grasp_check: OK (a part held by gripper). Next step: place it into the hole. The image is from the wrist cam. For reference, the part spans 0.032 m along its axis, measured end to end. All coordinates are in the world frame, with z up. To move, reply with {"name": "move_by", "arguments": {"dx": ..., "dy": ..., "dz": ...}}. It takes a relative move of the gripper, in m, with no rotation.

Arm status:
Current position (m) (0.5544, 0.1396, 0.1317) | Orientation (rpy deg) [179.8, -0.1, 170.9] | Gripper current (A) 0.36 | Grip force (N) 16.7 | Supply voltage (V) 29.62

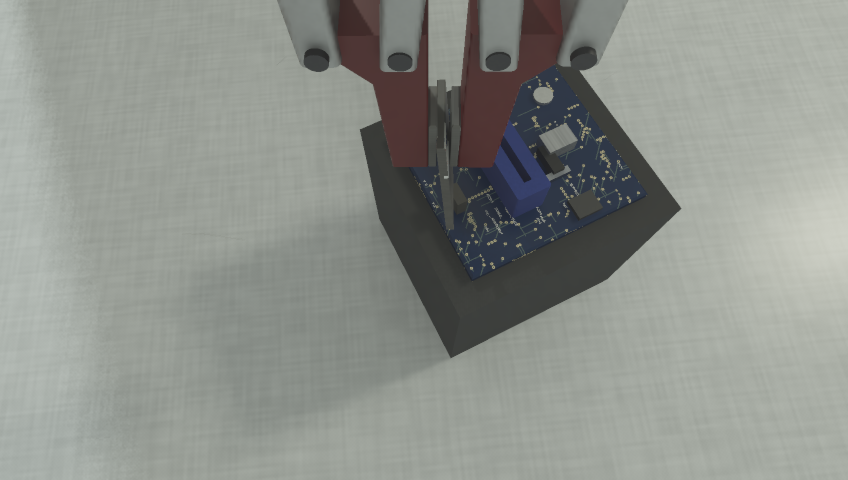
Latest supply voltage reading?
29.62 V

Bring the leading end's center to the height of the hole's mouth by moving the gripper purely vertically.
{"name": "move_by", "arguments": {"dx": 0.0000, "dy": 0.0000, "dz": -0.0099}}
